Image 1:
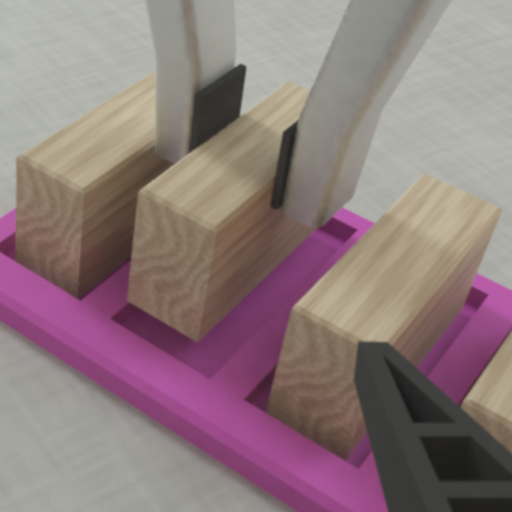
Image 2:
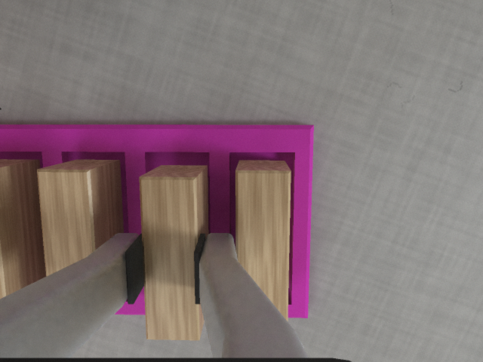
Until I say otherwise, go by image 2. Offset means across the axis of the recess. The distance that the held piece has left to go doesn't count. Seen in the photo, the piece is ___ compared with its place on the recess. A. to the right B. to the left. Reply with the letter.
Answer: A
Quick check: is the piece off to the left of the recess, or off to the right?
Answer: It's off to the right.
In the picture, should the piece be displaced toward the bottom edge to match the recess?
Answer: No
